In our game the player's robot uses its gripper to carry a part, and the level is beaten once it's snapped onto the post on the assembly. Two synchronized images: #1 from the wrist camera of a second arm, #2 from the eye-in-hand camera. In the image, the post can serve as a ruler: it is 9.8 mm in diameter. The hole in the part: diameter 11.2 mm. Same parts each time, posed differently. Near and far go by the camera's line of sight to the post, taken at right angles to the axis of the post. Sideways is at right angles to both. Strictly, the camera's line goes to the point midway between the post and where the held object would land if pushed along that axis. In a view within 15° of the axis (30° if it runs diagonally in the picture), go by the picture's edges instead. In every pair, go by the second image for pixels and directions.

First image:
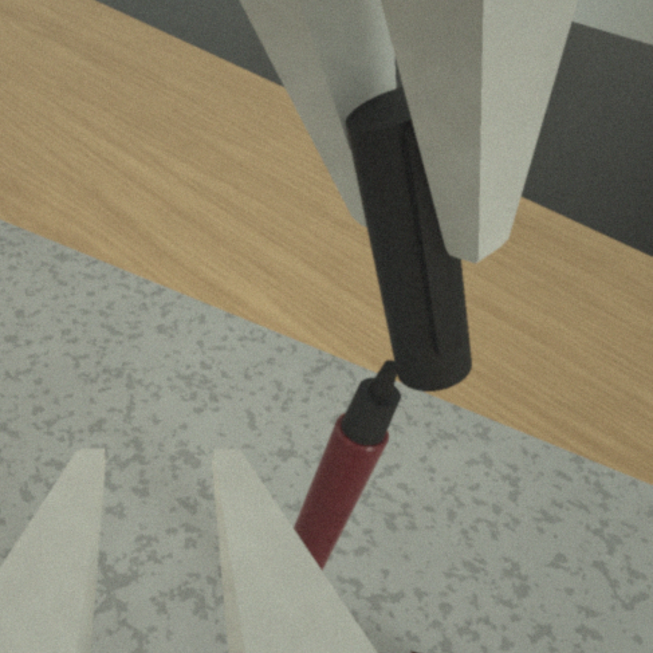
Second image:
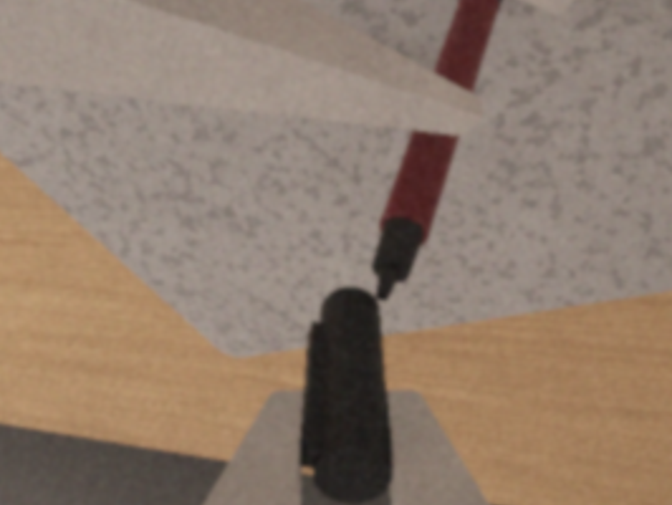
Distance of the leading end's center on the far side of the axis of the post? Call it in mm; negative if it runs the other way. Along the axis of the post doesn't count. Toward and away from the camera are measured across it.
5

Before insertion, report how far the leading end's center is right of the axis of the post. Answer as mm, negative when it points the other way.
-5

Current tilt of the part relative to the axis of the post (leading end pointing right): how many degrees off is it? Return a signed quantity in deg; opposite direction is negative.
-11

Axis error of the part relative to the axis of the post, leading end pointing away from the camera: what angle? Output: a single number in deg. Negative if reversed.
24

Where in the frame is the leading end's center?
(350, 311)

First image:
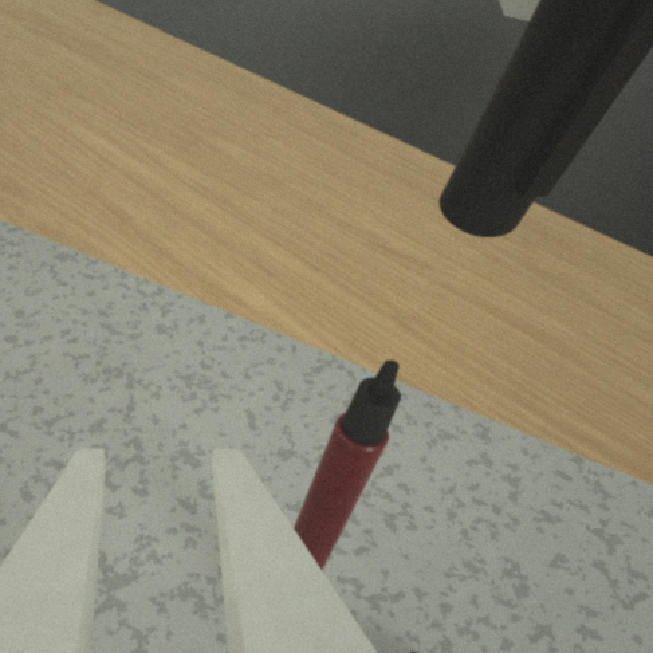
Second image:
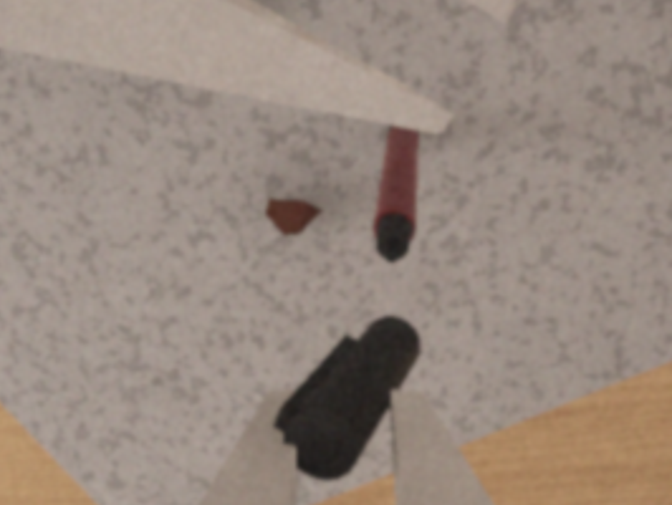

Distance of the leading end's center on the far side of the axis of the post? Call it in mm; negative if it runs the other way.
7

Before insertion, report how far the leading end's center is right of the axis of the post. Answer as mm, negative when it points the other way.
2

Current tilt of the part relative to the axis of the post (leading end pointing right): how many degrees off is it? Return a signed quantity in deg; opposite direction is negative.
12

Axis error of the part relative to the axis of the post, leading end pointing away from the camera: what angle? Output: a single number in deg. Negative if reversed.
10

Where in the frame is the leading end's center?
(392, 343)

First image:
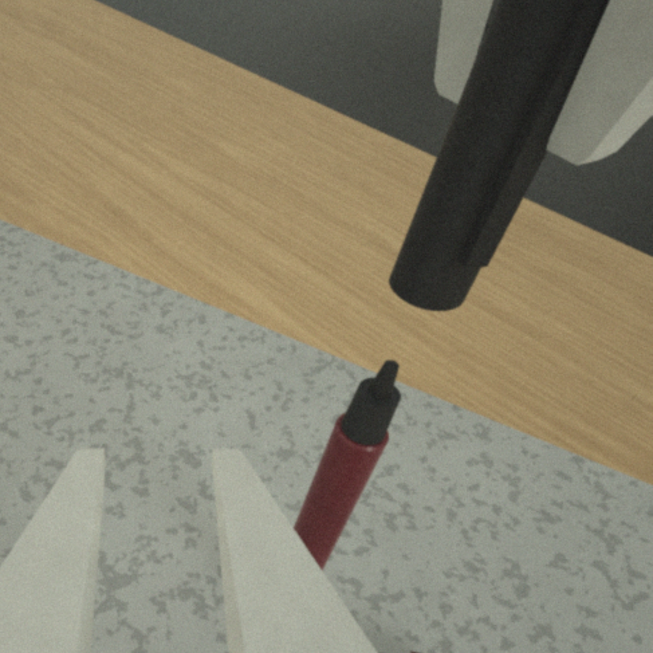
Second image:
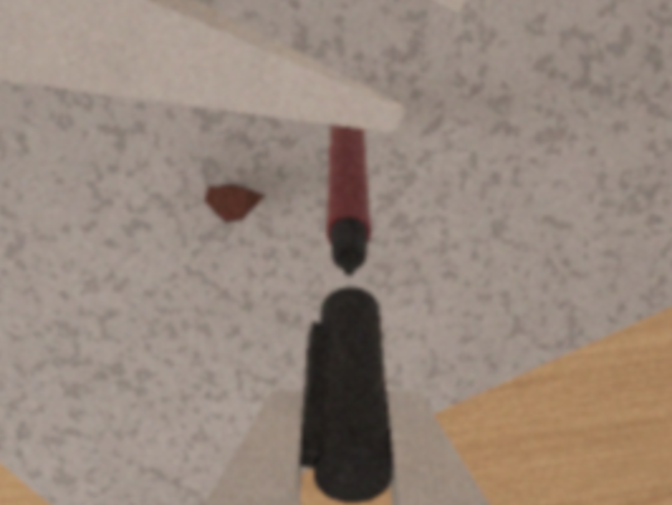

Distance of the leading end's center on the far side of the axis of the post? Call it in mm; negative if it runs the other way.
0

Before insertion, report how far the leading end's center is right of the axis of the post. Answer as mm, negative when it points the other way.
0

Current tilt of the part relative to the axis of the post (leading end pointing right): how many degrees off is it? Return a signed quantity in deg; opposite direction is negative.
0

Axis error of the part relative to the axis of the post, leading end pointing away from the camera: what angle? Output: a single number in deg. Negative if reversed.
0

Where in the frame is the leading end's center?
(350, 311)

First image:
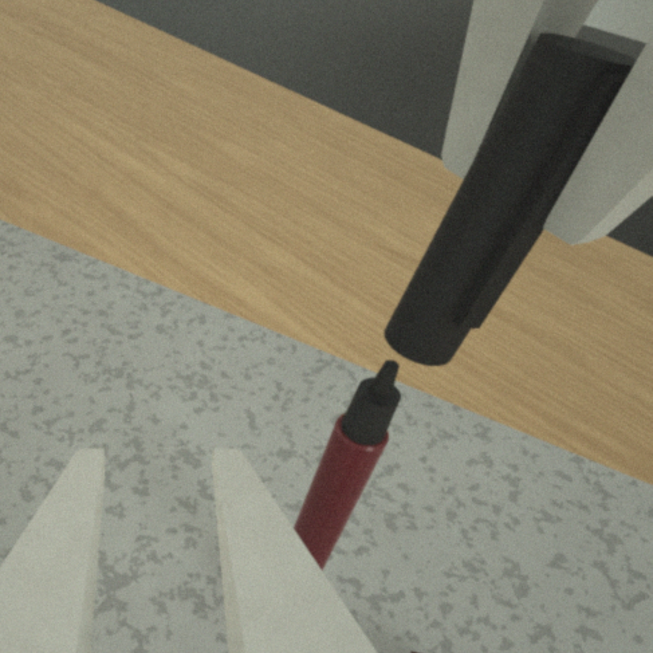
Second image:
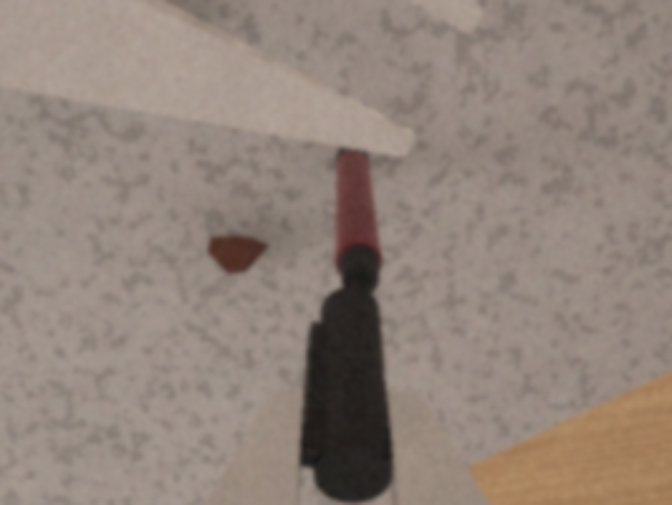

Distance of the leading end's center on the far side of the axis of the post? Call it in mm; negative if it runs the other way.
1

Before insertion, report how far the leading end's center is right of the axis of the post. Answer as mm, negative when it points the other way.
-3

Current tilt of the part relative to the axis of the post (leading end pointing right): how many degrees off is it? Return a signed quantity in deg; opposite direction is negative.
1

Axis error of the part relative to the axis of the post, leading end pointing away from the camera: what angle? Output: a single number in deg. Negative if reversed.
-7

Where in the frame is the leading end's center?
(350, 311)

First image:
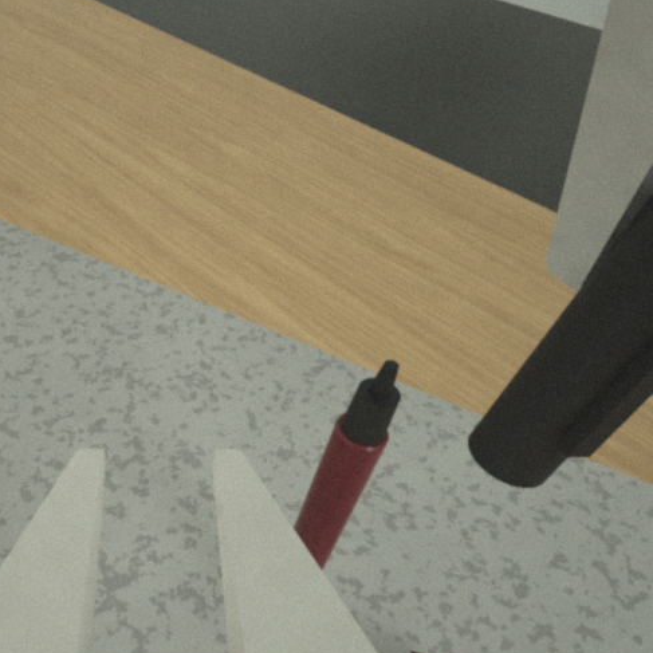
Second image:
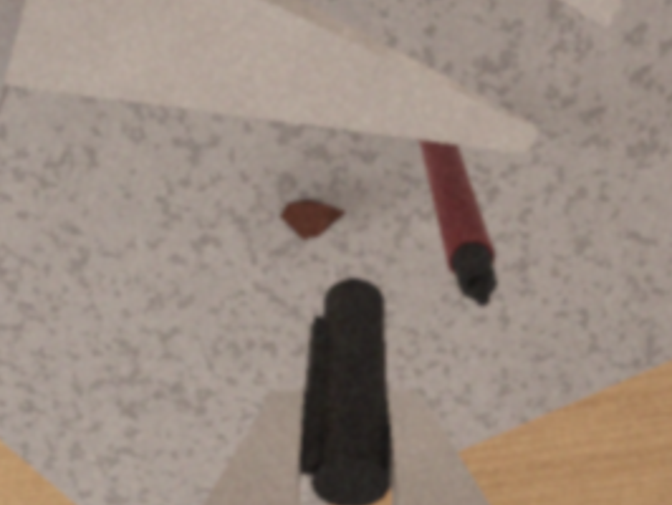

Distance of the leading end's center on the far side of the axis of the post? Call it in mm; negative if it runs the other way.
-8

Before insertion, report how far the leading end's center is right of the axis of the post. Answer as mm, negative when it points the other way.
-28

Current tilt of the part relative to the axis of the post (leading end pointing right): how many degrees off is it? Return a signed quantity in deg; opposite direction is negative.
2

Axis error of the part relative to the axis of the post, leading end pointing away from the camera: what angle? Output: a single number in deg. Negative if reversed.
-5

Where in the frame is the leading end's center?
(354, 302)

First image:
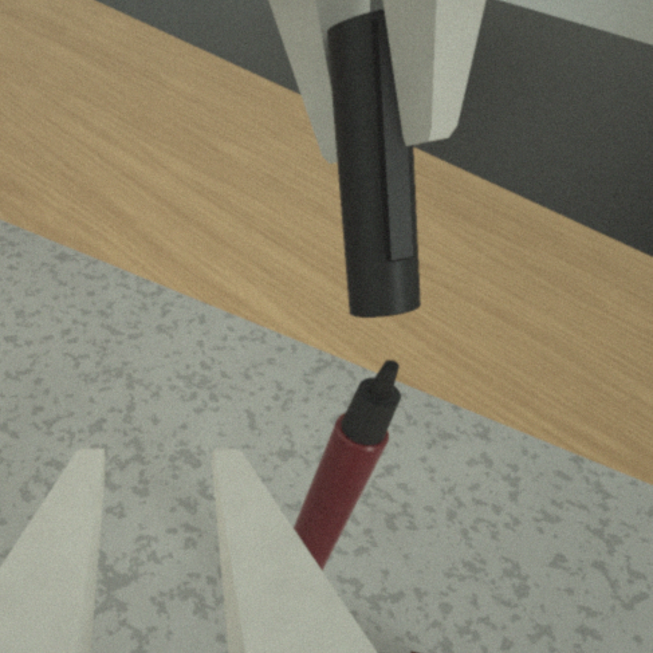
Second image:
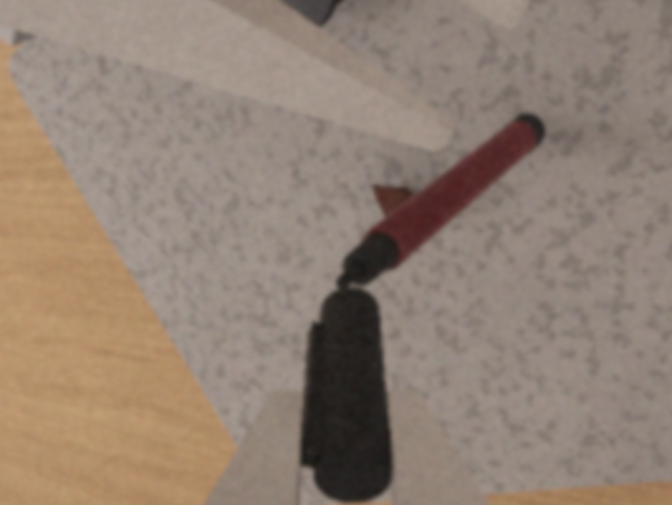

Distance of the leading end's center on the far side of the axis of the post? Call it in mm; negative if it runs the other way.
-4

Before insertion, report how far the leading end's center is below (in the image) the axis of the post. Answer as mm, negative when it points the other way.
6

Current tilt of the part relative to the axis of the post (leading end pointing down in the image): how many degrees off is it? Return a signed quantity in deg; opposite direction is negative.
-24

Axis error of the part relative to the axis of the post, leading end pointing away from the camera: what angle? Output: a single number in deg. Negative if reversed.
22

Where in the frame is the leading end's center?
(350, 311)
